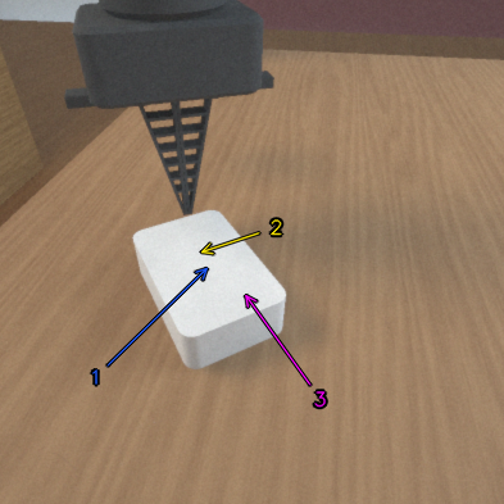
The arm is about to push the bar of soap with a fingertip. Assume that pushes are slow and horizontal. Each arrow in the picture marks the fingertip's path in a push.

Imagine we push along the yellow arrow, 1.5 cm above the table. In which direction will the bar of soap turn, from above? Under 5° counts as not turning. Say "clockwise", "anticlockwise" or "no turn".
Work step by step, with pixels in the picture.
The push goes from (259, 233) to (201, 251).
In the picture, it goes mostly left.
The center of mass is at (204, 279). Projected to the push's height, it's at (204, 274).
The push's line passes above the center of mass.
Pushing left, above the center of mass, turns it counterclockwise.
Answer: anticlockwise
